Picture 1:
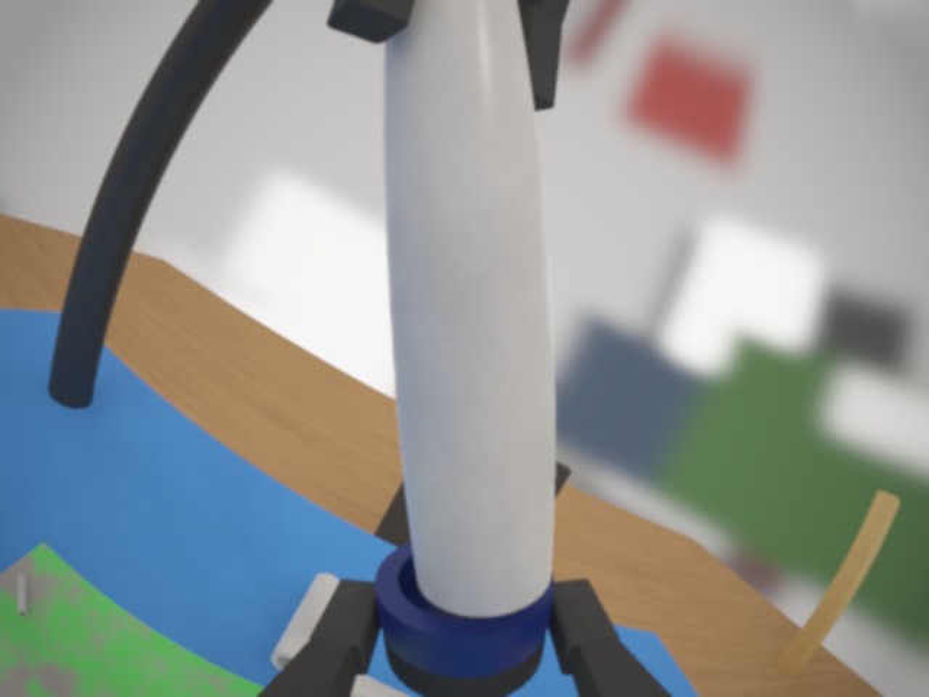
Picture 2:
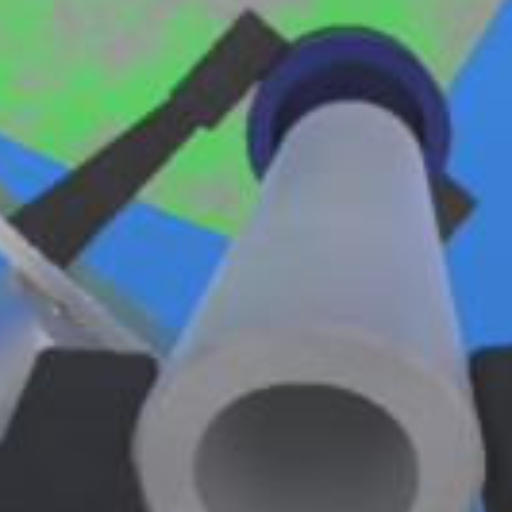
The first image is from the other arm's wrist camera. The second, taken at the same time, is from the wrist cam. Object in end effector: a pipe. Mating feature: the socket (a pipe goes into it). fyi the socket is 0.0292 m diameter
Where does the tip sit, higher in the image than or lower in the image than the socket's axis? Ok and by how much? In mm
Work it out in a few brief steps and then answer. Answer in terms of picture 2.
Tip at (349, 172), socket at (348, 136)
Gap along the axis ≈ 4.5 mm
Pushed straight in, it lands at (348, 166)
Its miss has a component of 30.3 px down in the image
Scale that way ≈ 5.05 px/mm
Offset = 30.3 / 5.05 = 6.0 mm
Answer: Lower, 6.0 mm
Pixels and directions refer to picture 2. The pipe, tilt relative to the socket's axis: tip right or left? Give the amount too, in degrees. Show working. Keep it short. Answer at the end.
Tip at (349, 172)
50 mm back along its center line: (339, 246)
If it were straight, that would be at (360, 253)
The difference has a component of 21.5 px left
At about 7.33 px/mm, that's 21.5 / 7.33 = 2.9 mm
Its tail end leans asin(2.9 / 50) = 3° that way, so its tip points right
Answer: Right, 3°
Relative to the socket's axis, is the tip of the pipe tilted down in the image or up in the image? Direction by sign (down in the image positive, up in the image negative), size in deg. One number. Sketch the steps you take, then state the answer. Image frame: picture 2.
Tip at (349, 172)
50 mm back along its center line: (339, 246)
If it were straight, that would be at (360, 253)
The difference has a component of 7.0 px up in the image
At about 6.66 px/mm, that's 7.0 / 6.66 = 1.1 mm
Its tail end leans asin(1.1 / 50) = 1° that way, so its tip points down in the image
Answer: 1
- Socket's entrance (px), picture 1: (464, 575)
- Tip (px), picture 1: (484, 571)
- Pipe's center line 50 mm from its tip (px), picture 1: (471, 321)
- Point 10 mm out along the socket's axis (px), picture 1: (464, 538)
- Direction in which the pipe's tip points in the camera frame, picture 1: [0.06, 0.99, 0.10]
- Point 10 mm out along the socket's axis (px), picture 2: (350, 147)
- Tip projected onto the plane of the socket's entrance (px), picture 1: (483, 587)
